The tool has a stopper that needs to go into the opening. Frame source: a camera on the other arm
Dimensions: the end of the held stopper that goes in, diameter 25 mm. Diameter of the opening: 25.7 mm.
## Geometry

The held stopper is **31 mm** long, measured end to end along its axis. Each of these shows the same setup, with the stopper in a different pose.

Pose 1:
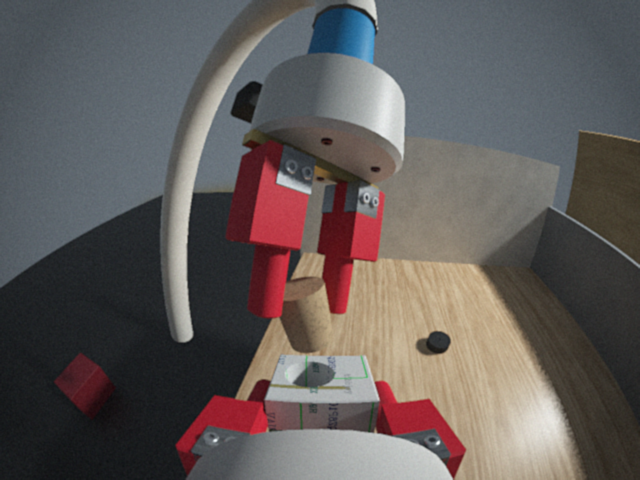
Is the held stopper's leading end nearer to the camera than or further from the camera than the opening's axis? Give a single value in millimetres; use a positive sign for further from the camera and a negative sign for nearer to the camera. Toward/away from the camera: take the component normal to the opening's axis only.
9
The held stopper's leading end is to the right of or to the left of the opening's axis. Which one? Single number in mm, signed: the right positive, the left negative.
1
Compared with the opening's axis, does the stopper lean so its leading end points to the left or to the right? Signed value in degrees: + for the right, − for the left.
13
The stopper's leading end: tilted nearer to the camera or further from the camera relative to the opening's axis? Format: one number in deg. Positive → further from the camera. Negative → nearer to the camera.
10
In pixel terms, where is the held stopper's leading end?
(311, 339)

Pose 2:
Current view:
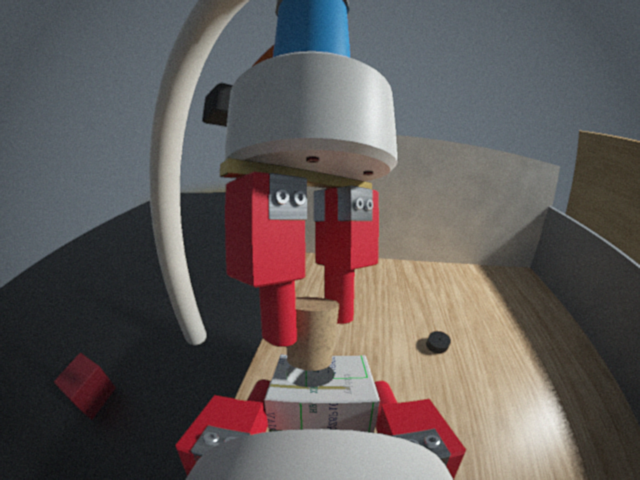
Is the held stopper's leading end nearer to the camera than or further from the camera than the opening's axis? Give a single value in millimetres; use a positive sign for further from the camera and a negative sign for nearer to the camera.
3
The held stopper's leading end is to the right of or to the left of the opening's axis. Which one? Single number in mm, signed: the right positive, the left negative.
0
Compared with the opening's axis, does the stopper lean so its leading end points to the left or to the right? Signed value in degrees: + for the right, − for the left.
-2
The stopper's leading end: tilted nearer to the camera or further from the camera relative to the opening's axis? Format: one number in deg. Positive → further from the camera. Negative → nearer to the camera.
-2
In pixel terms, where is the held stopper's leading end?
(309, 359)

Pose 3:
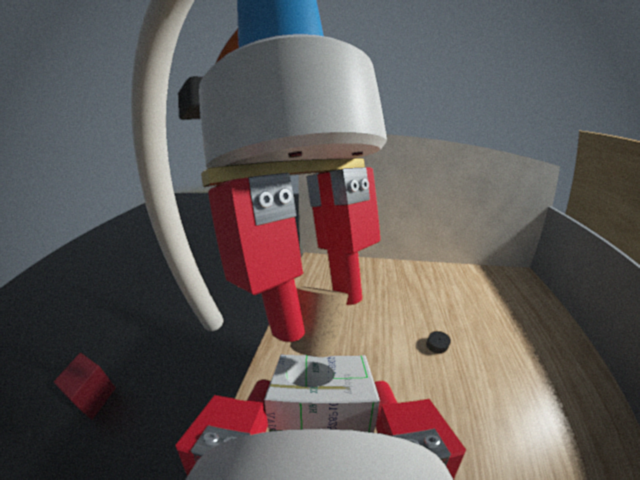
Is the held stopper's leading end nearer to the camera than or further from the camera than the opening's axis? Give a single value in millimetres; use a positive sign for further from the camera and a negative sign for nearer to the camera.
5
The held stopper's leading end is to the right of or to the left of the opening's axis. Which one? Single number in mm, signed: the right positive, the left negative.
1
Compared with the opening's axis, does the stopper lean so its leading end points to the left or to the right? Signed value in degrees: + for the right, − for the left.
-9
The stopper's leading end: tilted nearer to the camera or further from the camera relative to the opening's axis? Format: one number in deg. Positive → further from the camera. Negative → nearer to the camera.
-9
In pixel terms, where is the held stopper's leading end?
(312, 349)

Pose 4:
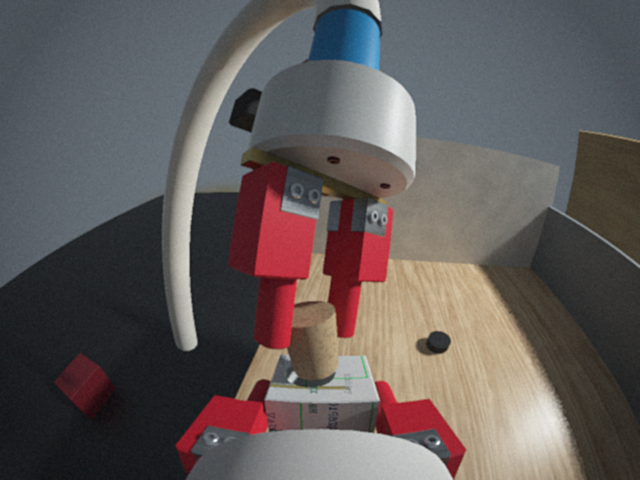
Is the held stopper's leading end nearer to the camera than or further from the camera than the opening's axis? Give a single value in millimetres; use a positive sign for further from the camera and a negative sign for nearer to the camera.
0
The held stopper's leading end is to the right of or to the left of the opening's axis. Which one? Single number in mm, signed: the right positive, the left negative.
3
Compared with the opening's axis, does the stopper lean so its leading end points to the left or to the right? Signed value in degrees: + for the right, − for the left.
9
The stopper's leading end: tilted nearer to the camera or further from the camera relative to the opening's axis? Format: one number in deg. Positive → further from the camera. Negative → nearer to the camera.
7
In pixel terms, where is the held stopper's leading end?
(315, 365)

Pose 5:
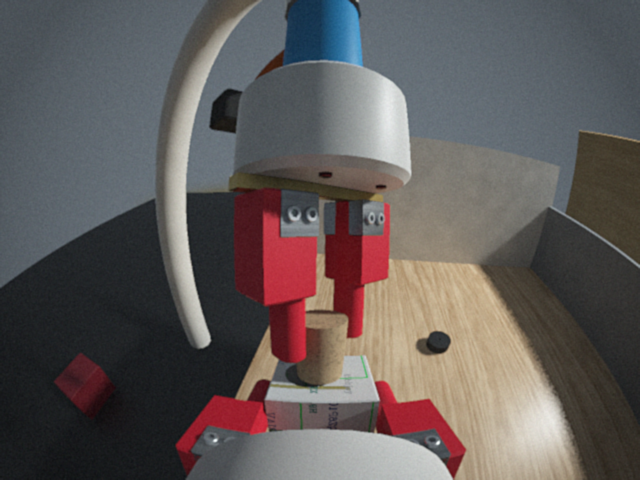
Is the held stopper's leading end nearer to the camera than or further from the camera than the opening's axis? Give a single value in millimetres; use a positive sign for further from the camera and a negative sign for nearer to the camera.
1
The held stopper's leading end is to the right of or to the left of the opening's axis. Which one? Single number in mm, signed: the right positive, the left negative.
5
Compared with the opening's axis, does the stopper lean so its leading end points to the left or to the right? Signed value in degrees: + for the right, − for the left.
0
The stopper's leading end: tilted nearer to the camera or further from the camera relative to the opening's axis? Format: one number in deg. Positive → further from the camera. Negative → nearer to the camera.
0
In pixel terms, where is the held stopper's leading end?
(319, 372)

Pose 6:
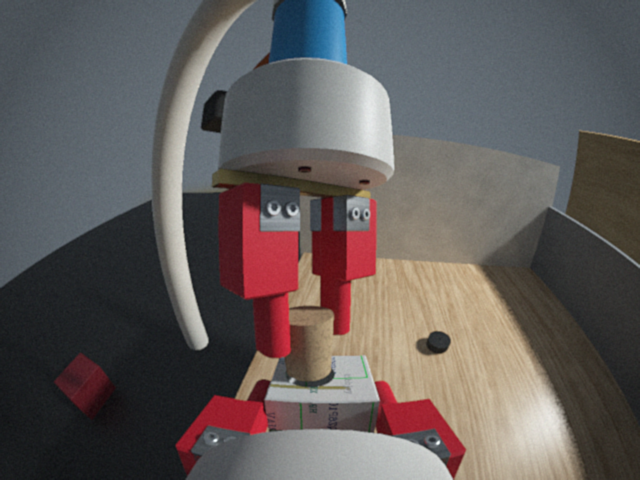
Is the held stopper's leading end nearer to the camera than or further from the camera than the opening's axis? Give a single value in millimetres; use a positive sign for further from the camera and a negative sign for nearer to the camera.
2
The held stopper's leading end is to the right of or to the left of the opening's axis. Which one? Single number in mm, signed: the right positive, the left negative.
-1
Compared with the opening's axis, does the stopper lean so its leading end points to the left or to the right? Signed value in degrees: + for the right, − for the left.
2
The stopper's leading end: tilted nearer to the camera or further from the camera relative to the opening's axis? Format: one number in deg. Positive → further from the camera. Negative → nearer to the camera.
2
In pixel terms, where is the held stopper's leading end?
(308, 368)

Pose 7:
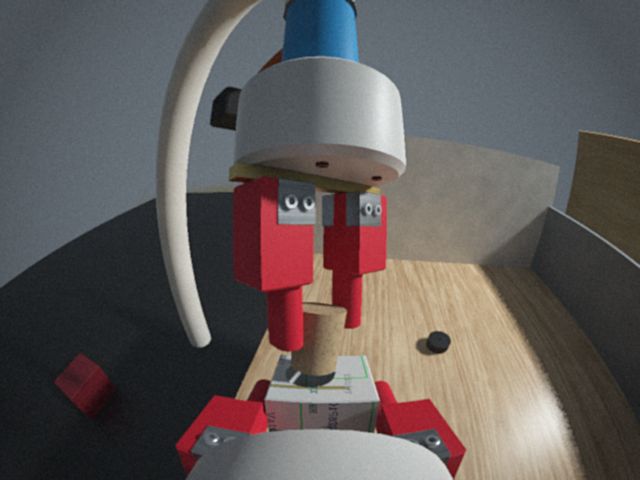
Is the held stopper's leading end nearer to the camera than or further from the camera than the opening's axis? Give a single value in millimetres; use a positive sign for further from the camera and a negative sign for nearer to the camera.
1
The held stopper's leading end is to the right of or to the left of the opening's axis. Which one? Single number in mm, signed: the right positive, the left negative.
2
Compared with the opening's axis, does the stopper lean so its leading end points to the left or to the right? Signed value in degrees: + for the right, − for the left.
-6
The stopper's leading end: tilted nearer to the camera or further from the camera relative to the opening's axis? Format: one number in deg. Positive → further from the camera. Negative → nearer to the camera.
-6
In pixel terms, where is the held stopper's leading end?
(313, 365)
